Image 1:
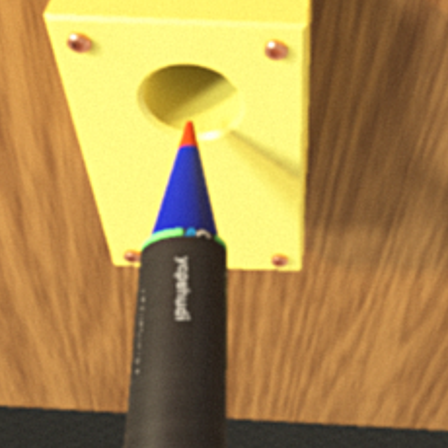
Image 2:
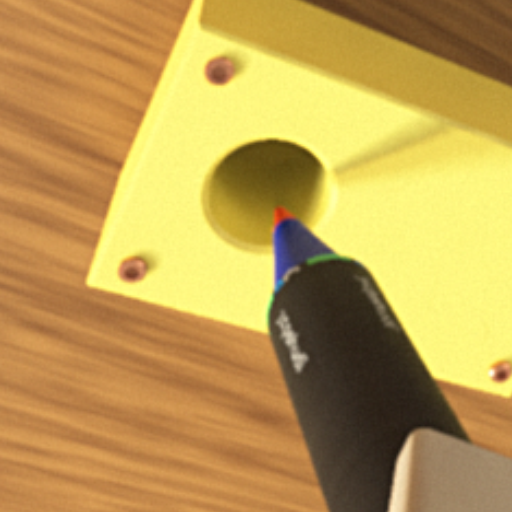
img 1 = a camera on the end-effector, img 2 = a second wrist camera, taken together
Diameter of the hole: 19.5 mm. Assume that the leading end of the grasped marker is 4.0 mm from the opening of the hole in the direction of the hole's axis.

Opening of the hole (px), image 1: [191, 103]
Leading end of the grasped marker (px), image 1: [189, 122]
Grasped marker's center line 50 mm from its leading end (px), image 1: [178, 389]
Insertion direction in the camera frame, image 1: [0.00, -0.67, 0.74]
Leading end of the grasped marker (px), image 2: [279, 210]
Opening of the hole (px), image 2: [270, 196]
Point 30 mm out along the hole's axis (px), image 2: [275, 313]
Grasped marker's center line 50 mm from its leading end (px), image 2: [381, 433]
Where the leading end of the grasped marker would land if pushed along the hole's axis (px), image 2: [278, 198]
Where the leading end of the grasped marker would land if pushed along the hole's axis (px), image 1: [192, 108]

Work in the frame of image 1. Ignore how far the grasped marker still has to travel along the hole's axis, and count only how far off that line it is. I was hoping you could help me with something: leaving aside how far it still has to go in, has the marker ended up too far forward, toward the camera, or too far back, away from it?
back

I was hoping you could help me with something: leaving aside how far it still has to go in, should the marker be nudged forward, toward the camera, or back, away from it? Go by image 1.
forward

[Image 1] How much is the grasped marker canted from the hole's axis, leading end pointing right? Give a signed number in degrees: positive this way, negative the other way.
-8

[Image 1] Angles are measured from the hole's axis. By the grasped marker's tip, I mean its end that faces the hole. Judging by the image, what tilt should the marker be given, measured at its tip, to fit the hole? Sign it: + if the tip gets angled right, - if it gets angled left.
8°

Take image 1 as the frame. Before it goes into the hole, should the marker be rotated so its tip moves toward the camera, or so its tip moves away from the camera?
It should be rotated so its tip moves away from the camera.

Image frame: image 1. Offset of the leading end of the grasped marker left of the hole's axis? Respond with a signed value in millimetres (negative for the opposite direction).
-0.5
